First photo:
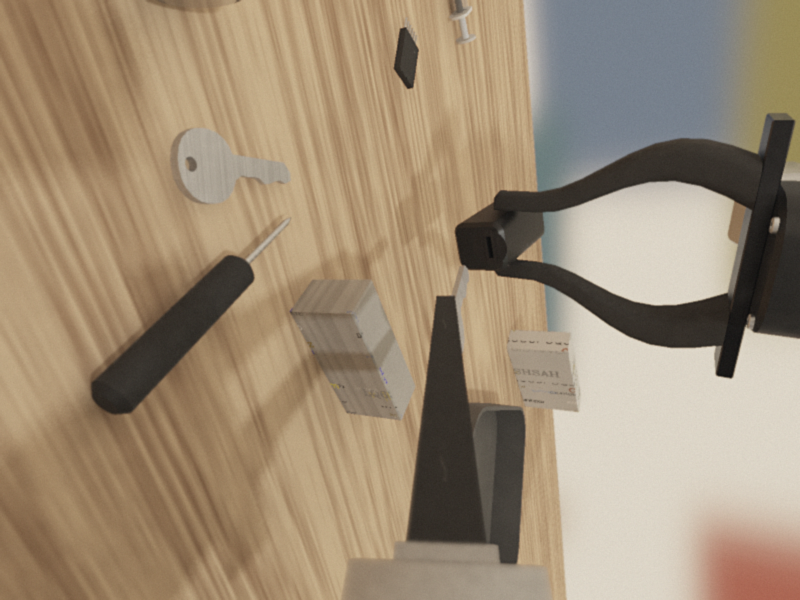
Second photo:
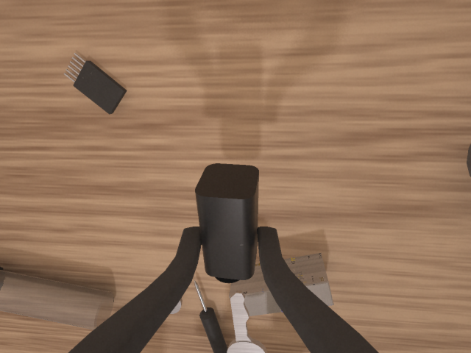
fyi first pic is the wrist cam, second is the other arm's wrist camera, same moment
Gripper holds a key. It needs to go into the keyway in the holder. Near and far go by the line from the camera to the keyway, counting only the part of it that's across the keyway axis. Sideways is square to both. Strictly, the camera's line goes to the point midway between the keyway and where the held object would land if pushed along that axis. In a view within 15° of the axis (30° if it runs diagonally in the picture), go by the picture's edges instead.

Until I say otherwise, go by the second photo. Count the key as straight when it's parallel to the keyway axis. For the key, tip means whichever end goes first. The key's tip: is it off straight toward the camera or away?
Away, by 21°.

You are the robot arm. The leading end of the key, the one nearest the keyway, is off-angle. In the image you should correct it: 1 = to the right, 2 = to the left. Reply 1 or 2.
1

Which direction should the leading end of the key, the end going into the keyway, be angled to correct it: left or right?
right

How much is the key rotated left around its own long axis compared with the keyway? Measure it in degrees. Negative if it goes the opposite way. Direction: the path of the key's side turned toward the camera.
+1

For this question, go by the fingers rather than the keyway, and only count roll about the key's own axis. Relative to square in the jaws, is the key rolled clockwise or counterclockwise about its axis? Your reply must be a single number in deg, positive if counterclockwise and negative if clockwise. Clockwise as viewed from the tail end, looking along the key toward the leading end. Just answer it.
+14
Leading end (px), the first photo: [465, 272]
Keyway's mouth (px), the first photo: [489, 247]
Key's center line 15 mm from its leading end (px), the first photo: [460, 292]
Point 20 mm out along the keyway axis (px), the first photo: [466, 265]
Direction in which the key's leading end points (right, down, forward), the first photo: [0.23, -0.53, 0.81]
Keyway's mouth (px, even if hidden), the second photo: [229, 268]
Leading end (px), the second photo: [239, 291]
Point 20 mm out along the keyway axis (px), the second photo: [231, 297]
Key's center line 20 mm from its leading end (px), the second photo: [243, 328]
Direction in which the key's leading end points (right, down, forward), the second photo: [-0.12, -0.97, -0.22]
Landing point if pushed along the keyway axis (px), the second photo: [238, 265]
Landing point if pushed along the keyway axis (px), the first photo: [486, 255]

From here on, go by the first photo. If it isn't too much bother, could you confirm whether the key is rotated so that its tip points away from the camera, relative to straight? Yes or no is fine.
Yes

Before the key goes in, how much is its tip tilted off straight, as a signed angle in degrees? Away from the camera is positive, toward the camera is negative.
+11°

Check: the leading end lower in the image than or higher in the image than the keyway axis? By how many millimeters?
1.9 mm lower
